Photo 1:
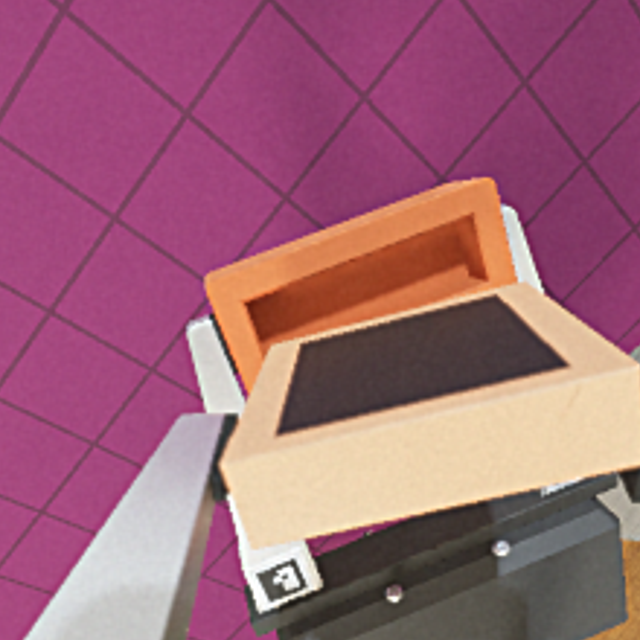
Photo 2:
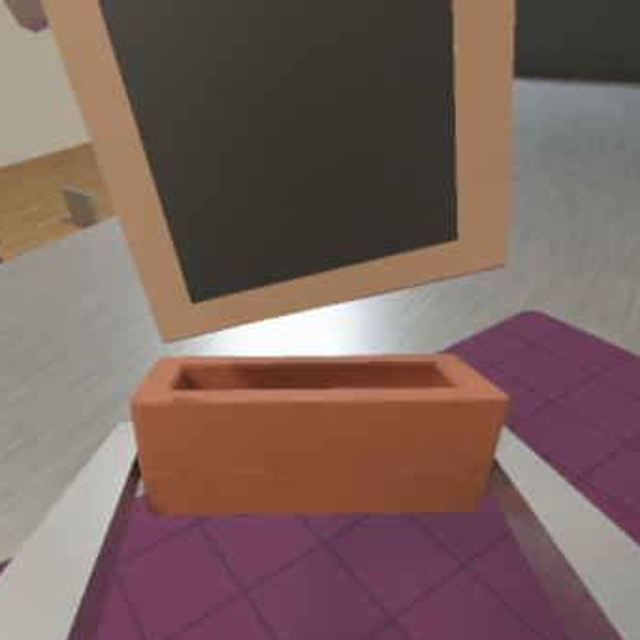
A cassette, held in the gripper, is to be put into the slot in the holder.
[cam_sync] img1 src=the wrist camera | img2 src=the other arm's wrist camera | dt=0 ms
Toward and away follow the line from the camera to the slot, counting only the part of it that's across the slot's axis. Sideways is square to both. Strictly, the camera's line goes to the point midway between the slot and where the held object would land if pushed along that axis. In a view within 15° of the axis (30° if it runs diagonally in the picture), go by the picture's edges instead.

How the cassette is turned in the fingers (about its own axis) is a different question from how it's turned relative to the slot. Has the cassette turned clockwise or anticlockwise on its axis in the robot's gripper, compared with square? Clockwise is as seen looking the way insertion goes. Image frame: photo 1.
anticlockwise
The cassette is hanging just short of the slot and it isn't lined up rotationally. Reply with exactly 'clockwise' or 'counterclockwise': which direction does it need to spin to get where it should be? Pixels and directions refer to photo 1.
counterclockwise
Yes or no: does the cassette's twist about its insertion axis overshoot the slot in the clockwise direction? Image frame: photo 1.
Yes
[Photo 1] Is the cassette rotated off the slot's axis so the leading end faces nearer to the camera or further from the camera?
further
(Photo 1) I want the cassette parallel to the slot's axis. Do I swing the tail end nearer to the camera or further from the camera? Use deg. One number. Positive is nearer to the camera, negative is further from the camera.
-9
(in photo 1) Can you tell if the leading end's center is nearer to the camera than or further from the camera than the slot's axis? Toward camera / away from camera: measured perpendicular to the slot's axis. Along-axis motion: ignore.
further
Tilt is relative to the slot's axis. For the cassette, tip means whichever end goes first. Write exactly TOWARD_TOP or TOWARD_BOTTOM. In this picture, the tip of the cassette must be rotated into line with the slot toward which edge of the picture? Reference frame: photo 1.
TOWARD_BOTTOM
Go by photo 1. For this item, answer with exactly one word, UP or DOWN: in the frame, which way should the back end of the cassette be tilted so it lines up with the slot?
UP
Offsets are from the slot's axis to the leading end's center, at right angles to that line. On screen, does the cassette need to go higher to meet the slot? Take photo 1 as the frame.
Yes
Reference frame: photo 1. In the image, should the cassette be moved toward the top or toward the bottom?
Top
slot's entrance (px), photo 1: (371, 291)
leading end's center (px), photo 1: (402, 344)
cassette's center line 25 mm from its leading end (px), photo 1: (412, 381)
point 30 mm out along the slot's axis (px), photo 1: (410, 307)
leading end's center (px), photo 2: (321, 299)
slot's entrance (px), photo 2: (312, 374)
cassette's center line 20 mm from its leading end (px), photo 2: (297, 156)
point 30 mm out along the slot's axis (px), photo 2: (320, 202)
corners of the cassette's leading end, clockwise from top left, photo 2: (181, 324), (475, 255), (507, 266), (162, 344)
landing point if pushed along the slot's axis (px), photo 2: (316, 392)
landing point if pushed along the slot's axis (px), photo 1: (383, 332)
